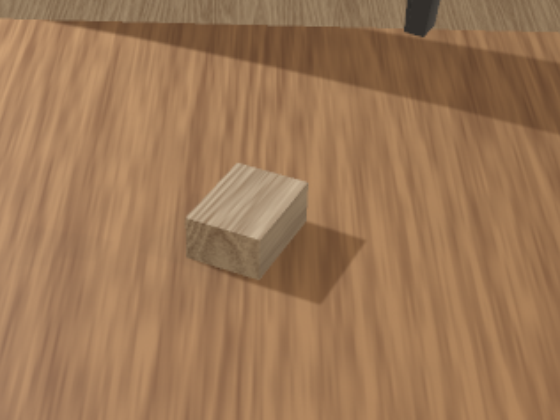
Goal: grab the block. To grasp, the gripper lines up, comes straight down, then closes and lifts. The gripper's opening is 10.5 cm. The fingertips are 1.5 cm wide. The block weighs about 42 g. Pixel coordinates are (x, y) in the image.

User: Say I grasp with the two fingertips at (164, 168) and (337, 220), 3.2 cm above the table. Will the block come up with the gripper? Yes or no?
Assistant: No
